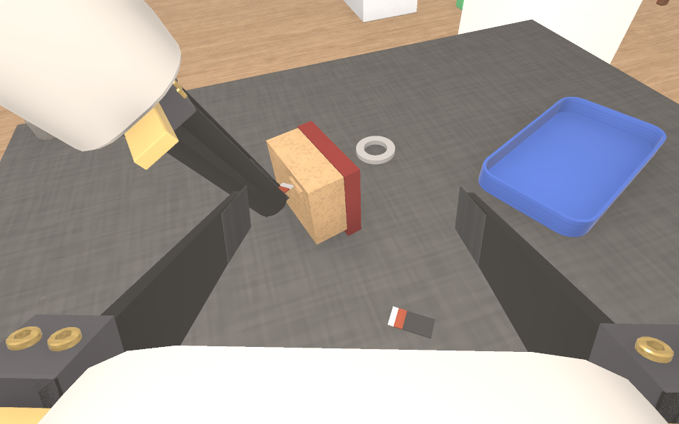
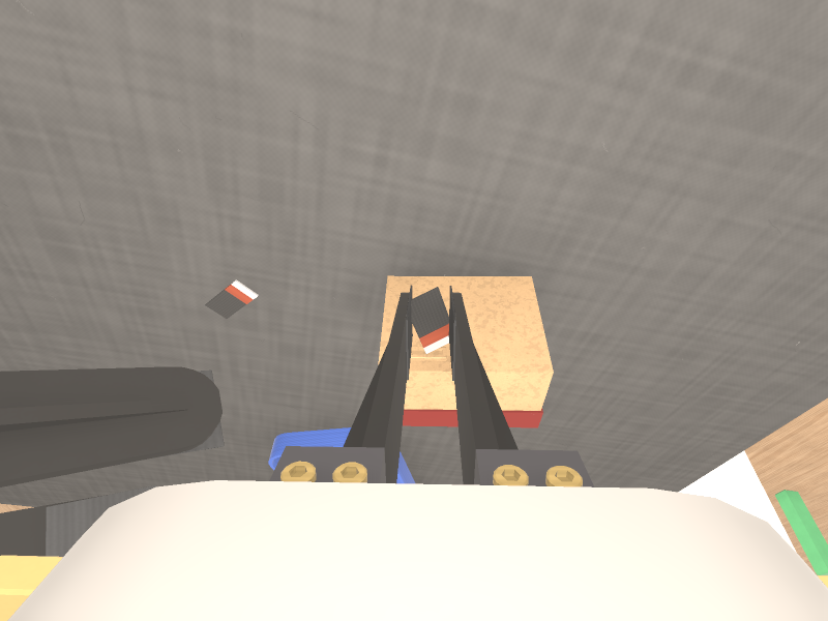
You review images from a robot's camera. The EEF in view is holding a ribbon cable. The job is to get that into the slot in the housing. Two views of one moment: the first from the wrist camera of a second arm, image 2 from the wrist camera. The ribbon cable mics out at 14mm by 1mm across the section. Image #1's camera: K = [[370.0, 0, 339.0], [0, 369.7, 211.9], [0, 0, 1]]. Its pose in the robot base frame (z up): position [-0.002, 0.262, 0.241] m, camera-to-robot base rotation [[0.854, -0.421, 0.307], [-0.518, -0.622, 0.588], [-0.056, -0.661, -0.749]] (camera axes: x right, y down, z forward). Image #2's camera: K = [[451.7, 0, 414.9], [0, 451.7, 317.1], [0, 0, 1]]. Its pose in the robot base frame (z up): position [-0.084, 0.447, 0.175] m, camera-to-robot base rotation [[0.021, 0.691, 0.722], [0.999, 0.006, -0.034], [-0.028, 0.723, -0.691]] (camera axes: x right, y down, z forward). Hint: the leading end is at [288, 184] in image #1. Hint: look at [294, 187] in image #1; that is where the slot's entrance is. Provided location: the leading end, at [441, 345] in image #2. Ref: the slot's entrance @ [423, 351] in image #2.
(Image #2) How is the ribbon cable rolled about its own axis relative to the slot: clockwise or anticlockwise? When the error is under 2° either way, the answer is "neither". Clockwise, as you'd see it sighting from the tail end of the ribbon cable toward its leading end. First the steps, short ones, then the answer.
Across its leading end, its midline runs from [425, 353] to [456, 338]
Matched to the slot, that would run from [424, 348] to [458, 342]
So it's rolled about 22° anticlockwise
=> Anticlockwise
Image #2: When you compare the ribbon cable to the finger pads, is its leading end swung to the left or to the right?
Right
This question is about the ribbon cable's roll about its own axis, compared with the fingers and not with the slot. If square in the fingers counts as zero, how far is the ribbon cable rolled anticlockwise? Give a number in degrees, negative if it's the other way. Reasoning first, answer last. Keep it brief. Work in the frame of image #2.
Across its leading end, its midline runs from [425, 353] to [456, 338]
Square in the fingers, that would run from [424, 348] to [458, 342]
So it's rolled about 22° anticlockwise
=> 22
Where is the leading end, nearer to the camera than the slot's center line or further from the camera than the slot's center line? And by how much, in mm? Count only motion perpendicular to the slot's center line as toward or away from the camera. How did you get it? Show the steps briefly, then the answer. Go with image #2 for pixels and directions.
Image #2: leading end at [441, 345], slot at [423, 351]
Image #1: leading end at [288, 184], slot at [294, 187]
Let g be the gap along the axis, d the offset away from image #2's camera, and s the offset to the right in image #2
s ≈ 7.3 mm
In image #2 it looks 2.4 mm out along the axis: 0.63 g + 0.77 d - 0.02 s = 2.4
In image #1 it looks 3.4 mm out along the axis: 0.97 g + 0.16 d + 0.16 s = 3.4
Solving: g = 2.0 mm, d = 1.6 mm
=> Further, 1.6 mm
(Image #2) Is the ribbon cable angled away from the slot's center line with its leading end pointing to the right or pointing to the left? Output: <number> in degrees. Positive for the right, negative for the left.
16
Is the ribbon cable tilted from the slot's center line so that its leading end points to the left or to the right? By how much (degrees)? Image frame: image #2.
Right, 16°
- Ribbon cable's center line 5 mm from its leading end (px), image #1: [283, 188]
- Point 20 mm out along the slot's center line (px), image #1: [269, 199]
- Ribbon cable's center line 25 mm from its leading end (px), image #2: [424, 303]
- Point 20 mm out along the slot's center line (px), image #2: [423, 318]
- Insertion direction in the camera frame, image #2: [0.02, 0.69, 0.72]
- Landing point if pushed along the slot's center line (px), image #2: [441, 348]
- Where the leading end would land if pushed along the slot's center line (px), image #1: [290, 183]
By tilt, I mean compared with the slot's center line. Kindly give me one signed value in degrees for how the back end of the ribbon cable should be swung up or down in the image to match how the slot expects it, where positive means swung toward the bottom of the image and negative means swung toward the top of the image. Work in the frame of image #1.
-11°
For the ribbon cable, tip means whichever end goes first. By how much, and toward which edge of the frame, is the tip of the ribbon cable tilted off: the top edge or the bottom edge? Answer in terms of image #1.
11° toward the top edge
